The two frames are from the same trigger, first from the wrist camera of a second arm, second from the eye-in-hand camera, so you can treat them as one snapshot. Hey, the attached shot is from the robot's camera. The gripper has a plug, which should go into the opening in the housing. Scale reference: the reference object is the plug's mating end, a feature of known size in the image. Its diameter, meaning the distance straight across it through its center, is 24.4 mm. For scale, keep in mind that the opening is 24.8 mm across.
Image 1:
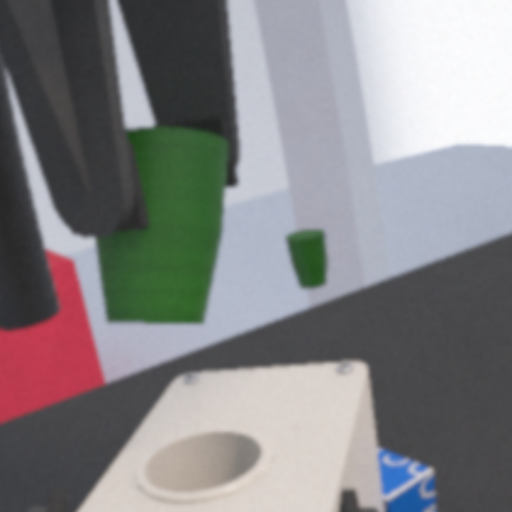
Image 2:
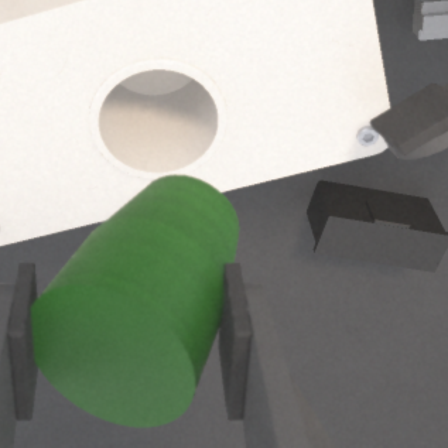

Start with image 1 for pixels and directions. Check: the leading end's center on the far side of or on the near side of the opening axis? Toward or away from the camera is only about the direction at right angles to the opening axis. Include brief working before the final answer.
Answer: Image 1: leading end at (155, 323), opening at (202, 460)
Image 2: leading end at (187, 219), opening at (158, 123)
Let g be the gap along the axis, d the offset away from image 1's camera, and s the offset to the right in image 1
s ≈ -3.0 mm
In image 1 it looks 26.9 mm out along the axis: 0.88 g + 0.47 d = 26.9
In image 2 it looks 4.1 mm across the axis (right is positive): -0.81 d - 0.59 s = 4.1
Solving: g = 32.1 mm, d = -2.9 mm
Answer: near side
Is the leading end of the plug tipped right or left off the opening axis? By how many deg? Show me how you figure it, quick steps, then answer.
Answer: Leading end at (155, 323)
30 mm back along its center line: (159, 165)
If it were straight, that would be at (119, 167)
The difference has a component of 40.2 px right
At about 5.43 px/mm, that's 40.2 / 5.43 = 7.4 mm
Its back end leans asin(7.4 / 30) = 14° that way, so its leading end points left
Answer: left, 14°
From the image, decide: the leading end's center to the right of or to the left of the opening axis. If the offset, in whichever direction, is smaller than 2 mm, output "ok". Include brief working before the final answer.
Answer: Leading end at (155, 323), opening at (202, 460)
Gap along the axis ≈ 32.0 mm
Pushed straight in, it lands at (189, 469)
Its miss has a component of 14.8 px left
Scale that way ≈ 4.88 px/mm
Offset = 14.8 / 4.88 = 3.0 mm
Answer: left
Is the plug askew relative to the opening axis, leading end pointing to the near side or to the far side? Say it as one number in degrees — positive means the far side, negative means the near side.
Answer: -17
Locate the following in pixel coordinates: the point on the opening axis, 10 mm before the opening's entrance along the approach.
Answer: (192, 417)
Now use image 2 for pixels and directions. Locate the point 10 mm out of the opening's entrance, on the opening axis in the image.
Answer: (159, 149)
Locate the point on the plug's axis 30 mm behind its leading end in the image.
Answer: (120, 336)
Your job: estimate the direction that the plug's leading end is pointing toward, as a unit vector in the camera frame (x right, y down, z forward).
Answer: [0.38, -0.47, 0.80]
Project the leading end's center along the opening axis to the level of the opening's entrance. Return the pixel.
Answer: (178, 125)
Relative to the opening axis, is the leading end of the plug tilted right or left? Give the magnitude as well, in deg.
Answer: right, 22°
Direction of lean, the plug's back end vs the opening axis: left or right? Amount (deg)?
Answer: left, 22°
